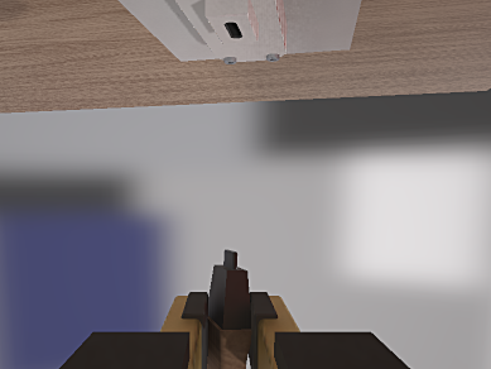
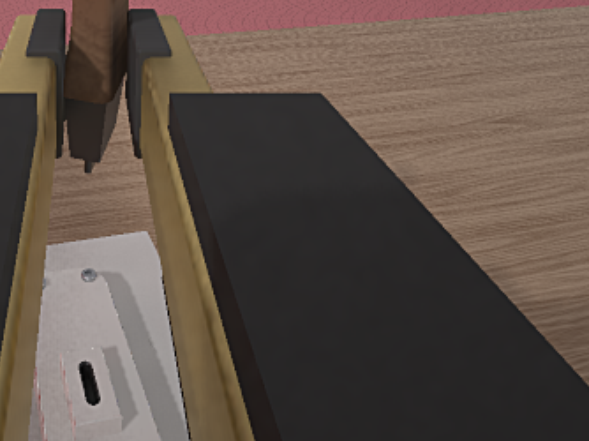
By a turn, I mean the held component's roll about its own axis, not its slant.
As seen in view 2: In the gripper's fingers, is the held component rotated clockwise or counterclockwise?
Clockwise
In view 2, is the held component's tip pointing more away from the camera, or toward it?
Away
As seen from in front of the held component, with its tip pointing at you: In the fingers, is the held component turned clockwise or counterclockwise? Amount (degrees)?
15 degrees counterclockwise
